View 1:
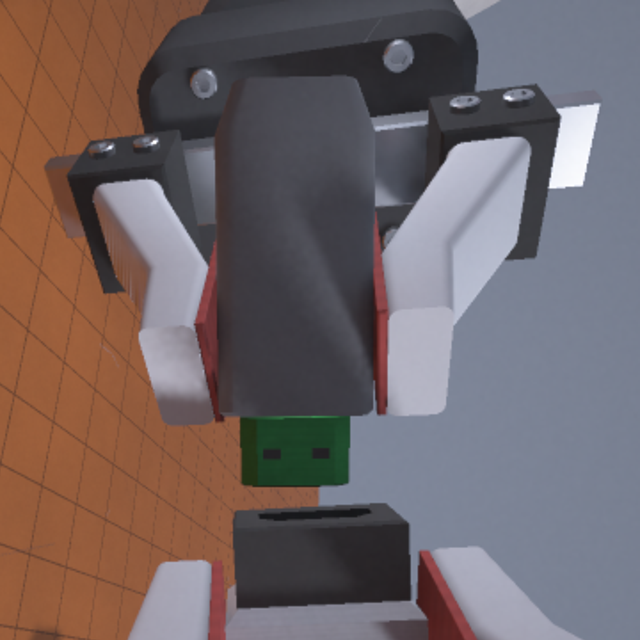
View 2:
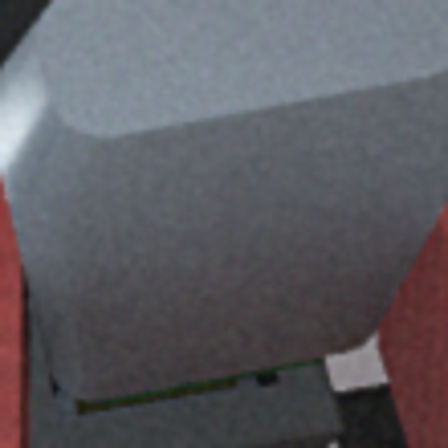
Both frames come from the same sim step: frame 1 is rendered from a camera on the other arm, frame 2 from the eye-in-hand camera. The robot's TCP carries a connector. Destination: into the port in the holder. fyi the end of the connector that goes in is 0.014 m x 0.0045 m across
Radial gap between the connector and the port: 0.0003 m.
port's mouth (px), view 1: (315, 514)
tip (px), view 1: (294, 484)
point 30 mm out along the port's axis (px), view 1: (304, 278)
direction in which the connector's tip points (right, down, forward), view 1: [0.01, 0.99, 0.10]
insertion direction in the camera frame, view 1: [0.06, 0.99, 0.10]
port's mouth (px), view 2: (160, 362)
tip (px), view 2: (203, 348)
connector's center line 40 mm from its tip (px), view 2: (237, 120)
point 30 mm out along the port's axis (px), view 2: (194, 220)
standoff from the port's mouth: 4.0 mm
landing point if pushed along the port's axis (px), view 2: (198, 363)
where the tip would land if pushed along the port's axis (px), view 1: (296, 515)
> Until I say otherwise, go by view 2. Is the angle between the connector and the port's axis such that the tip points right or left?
right
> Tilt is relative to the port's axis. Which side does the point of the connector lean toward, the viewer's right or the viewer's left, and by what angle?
The viewer's right, 2°
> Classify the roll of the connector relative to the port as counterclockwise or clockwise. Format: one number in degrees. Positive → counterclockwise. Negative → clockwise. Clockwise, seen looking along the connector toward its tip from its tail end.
0
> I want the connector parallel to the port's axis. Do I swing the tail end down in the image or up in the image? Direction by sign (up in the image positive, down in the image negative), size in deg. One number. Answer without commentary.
0
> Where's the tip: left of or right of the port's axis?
right
